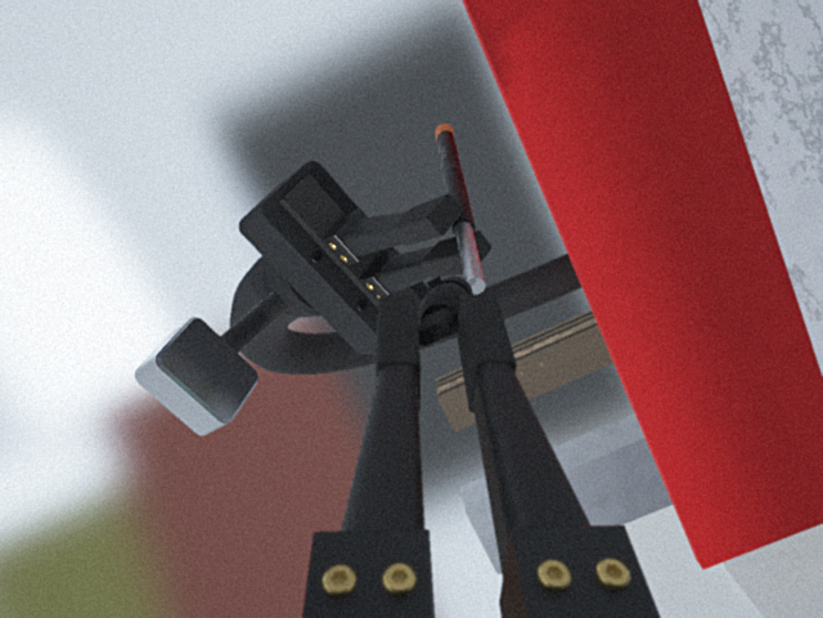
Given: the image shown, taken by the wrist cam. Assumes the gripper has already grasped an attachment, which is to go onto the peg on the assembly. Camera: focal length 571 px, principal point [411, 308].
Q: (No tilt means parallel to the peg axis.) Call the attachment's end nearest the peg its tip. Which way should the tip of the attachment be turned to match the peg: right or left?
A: Left
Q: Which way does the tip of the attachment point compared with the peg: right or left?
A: Right
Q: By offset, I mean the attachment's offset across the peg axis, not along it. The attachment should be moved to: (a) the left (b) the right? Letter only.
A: b
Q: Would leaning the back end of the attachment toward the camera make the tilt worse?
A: Yes
